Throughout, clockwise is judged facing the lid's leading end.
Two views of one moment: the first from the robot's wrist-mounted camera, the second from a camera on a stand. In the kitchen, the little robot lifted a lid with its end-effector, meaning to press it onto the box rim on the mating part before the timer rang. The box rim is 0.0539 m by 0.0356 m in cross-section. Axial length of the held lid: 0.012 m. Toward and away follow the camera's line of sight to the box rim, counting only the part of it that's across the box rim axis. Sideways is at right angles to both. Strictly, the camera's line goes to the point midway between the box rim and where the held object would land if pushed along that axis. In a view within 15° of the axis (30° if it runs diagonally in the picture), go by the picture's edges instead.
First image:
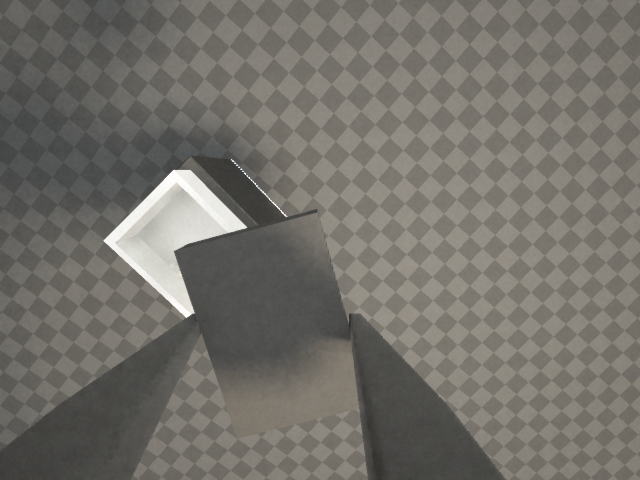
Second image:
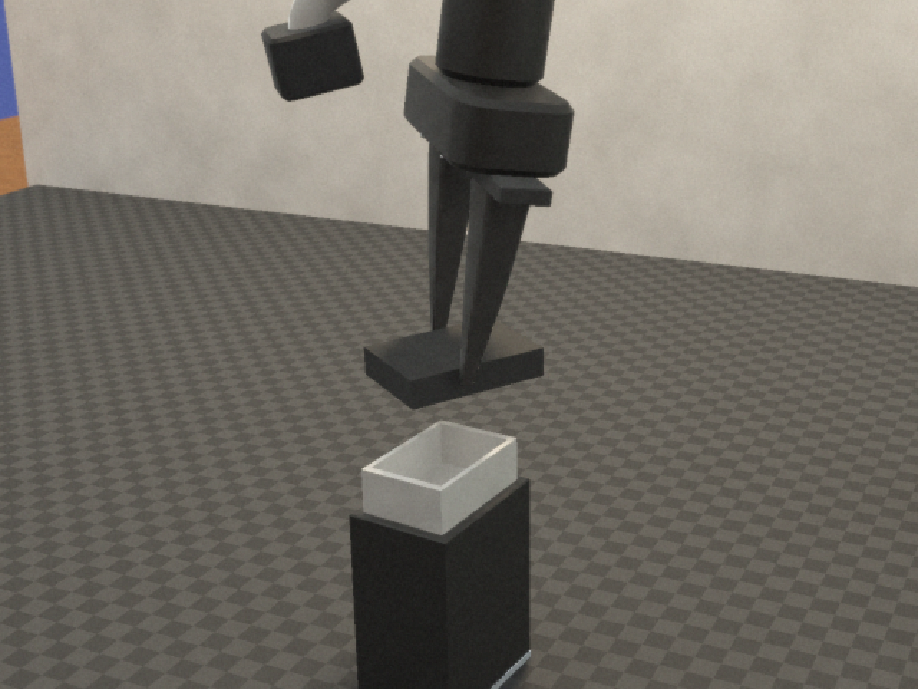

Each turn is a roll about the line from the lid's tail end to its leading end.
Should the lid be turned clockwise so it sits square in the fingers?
no
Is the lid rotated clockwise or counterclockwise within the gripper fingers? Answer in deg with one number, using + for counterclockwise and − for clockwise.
-15
